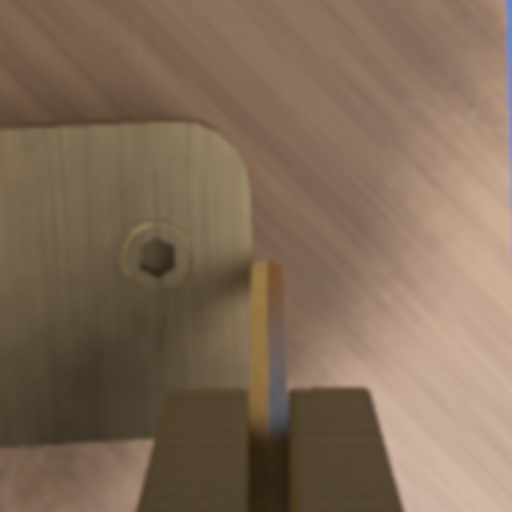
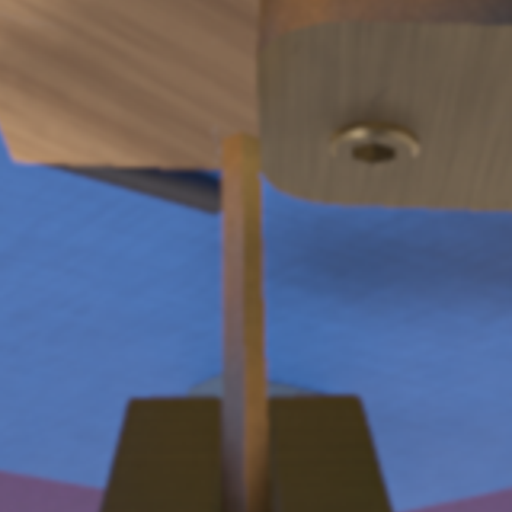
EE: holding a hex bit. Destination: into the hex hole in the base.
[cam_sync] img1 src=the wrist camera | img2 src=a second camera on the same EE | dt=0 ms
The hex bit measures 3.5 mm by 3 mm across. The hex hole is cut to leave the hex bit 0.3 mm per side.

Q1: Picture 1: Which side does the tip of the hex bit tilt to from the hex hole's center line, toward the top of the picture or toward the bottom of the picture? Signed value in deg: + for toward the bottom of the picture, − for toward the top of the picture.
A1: -20

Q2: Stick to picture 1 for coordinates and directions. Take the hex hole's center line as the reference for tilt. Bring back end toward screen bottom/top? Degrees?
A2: Toward screen top, 20°

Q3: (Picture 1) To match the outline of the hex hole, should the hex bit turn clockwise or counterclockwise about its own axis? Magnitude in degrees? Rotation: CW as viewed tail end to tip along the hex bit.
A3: Counterclockwise, 1 deg

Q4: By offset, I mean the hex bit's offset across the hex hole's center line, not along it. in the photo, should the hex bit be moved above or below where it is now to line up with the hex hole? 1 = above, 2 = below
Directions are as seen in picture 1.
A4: 1

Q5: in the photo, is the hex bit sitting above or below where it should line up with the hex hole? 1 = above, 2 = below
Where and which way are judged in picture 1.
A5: 2

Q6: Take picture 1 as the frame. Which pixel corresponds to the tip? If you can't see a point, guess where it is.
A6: (267, 273)

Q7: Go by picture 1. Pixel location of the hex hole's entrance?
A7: (157, 257)

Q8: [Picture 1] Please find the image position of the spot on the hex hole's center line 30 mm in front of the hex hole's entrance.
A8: (145, 321)

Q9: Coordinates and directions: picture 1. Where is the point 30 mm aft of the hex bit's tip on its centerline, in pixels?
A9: (269, 472)

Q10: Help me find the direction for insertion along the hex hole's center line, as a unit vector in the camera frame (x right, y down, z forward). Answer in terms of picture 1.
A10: [-0.06, -0.06, 1.00]

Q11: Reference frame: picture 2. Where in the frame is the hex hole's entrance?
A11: (374, 153)

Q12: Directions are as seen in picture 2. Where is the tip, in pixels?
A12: (241, 145)

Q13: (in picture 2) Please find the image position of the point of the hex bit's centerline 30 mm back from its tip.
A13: (245, 471)

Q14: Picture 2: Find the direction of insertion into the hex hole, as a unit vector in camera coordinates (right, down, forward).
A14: [0.06, -0.89, 0.45]

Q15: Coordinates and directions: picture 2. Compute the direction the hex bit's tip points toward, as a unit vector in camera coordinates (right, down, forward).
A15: [-0.01, -0.68, 0.73]

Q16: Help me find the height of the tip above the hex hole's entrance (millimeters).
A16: 1 mm

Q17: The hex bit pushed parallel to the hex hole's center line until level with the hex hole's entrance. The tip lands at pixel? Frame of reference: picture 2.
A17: (242, 137)

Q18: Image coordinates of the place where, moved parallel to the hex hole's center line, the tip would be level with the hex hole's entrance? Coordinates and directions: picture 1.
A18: (266, 272)

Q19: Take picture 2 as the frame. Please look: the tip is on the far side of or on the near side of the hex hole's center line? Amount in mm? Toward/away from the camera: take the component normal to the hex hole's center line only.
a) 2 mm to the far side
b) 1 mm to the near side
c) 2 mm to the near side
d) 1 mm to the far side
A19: c

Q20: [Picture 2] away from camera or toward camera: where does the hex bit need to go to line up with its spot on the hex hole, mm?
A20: away from camera, 2 mm
